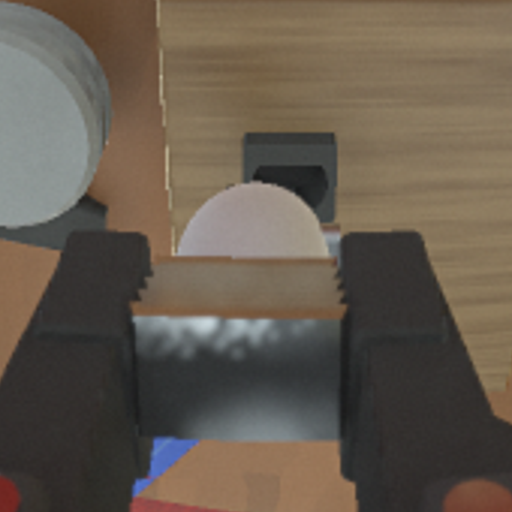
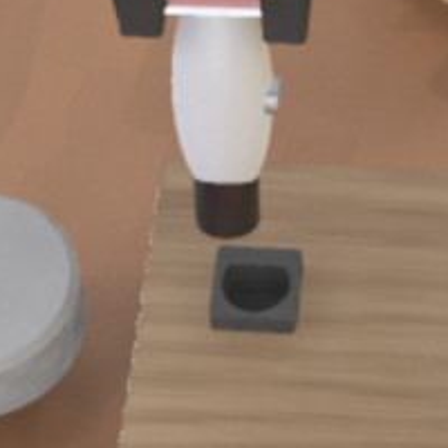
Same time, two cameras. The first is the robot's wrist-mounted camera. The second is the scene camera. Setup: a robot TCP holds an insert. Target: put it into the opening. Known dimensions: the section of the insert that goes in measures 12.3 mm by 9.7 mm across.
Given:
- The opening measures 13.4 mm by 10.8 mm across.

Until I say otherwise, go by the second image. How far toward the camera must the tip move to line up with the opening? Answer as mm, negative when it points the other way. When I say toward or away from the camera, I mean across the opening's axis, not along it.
5.3
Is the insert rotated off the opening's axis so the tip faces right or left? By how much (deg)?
3° left
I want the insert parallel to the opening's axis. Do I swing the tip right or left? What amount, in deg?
3° right
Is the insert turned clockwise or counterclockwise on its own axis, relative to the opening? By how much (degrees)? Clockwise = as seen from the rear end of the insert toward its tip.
0°
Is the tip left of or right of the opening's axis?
Left
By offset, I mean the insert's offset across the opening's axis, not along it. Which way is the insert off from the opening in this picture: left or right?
left
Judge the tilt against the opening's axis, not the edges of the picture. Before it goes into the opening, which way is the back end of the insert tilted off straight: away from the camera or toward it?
The back end is tilted 20° away from the camera.
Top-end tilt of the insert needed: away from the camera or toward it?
The top end needs tilting 20° toward the camera.
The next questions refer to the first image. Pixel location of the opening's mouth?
[289, 185]
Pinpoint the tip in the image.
[260, 205]
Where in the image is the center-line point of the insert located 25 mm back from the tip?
[254, 249]
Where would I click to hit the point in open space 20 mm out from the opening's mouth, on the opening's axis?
[292, 252]
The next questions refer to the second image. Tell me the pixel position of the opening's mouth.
[255, 282]
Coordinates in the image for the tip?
[228, 221]
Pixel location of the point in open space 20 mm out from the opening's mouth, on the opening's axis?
[249, 221]
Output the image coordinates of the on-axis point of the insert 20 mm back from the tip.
[224, 132]
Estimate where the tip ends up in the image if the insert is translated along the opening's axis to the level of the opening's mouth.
[232, 262]
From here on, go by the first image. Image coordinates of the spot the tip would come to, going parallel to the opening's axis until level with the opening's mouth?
[261, 163]
